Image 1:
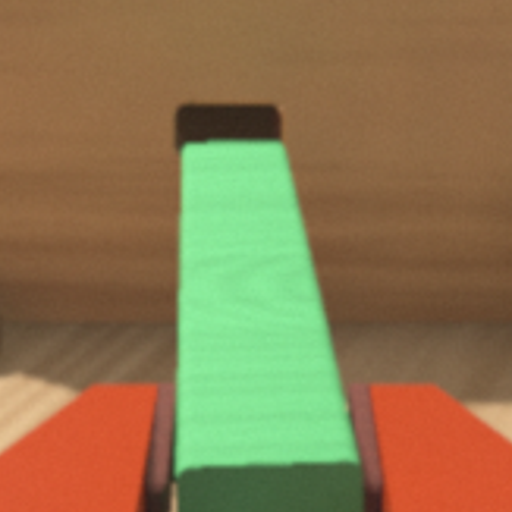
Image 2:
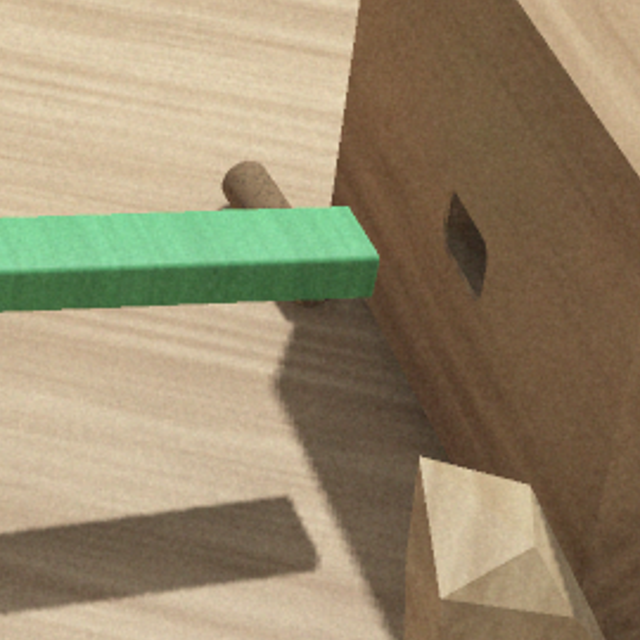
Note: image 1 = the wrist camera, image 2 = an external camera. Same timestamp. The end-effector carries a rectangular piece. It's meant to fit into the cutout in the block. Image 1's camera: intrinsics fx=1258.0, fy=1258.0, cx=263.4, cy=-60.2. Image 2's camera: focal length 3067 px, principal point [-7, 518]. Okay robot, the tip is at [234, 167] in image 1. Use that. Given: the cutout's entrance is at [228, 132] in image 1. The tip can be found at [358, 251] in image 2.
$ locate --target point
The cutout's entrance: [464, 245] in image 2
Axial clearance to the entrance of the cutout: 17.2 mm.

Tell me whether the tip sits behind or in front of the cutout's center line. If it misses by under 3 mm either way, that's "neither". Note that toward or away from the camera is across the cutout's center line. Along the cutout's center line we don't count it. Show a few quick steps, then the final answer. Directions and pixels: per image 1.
Image 1: tip at [234, 167], cutout at [228, 132]
Image 2: tip at [358, 251], cutout at [464, 245]
Let g be the gap along the axis, d the offset away from image 1's camera, and s the offset to the right in image 1
s ≈ 1.0 mm
In image 1 it looks 5.2 mm out along the axis: 0.35 g + 0.93 d - 0.01 s = 5.2
In image 2 it looks 15.7 mm out along the axis: 0.94 g + 0.2 d - 0.28 s = 15.7
Solving: g = 17.2 mm, d = -0.9 mm
Final answer: neither
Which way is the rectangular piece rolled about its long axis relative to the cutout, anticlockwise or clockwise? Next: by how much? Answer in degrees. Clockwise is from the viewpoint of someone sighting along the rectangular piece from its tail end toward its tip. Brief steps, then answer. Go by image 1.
Across its tip, its midline runs from [182, 168] to [285, 166]
Matched to the cutout, that would run from [182, 167] to [285, 166]
So it's rolled about 1° anticlockwise
Final answer: Anticlockwise, 1 deg
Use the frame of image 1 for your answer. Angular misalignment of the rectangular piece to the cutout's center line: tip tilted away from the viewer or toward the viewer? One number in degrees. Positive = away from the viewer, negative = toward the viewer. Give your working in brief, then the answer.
If it were straight, the rectangular piece would be seen about 22° from end-on
It's seen about 19° from end-on
Its tail end leans 22 - 19 = 3° toward the viewer, so its tip points away from the viewer
Final answer: 3
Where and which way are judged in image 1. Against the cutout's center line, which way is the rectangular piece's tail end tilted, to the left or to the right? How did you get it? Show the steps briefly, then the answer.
Tip at [234, 167]
50 mm back along its center line: [249, 312]
If it were straight, that would be at [231, 339]
The difference has a component of 17.1 px to the right
At about 8.93 px/mm, that's 17.1 / 8.93 = 1.9 mm
Its tail end leans asin(1.9 / 50) = 2° that way, so its tip points to the left
Final answer: Right
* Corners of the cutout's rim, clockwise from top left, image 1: [174, 103], [282, 104], [281, 160], [174, 159]
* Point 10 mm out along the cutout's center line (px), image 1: [227, 155]
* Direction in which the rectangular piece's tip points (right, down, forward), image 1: [-0.06, -0.15, 0.99]
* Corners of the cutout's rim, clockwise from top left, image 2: [450, 187], [488, 250], [478, 304], [441, 240]
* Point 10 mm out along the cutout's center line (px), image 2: [401, 249]
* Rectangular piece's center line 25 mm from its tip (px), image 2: [200, 257]
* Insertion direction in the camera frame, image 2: [0.98, -0.08, 0.19]
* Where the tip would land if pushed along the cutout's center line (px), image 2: [467, 243]
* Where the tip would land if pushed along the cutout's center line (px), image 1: [234, 126]
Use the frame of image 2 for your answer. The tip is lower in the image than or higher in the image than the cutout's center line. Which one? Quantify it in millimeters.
Higher, 0.2 mm
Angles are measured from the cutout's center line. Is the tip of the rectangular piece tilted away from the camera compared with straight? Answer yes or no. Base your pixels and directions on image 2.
yes
